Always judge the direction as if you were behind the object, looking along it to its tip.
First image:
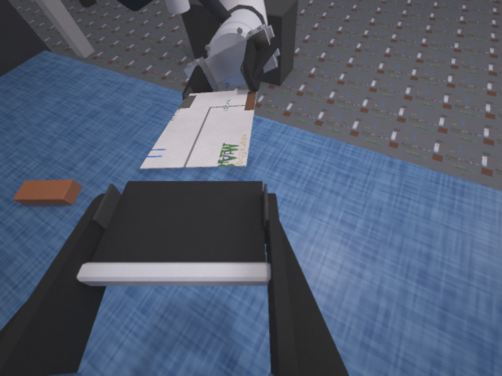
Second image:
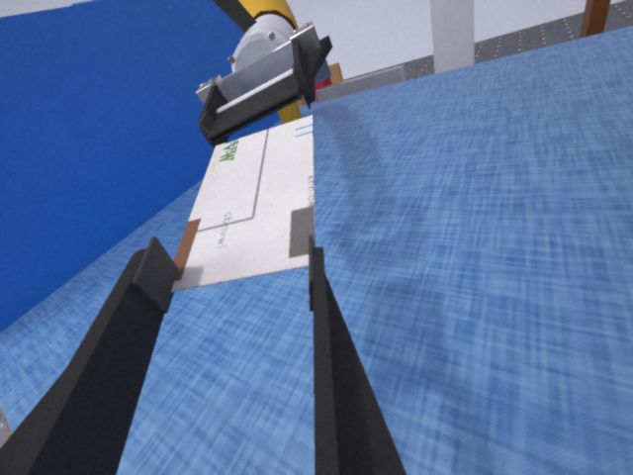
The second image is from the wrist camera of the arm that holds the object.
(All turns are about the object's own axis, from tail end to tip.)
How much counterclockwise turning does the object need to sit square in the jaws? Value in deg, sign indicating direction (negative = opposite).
-18

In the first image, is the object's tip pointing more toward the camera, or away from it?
Toward

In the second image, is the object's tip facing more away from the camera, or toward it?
Away
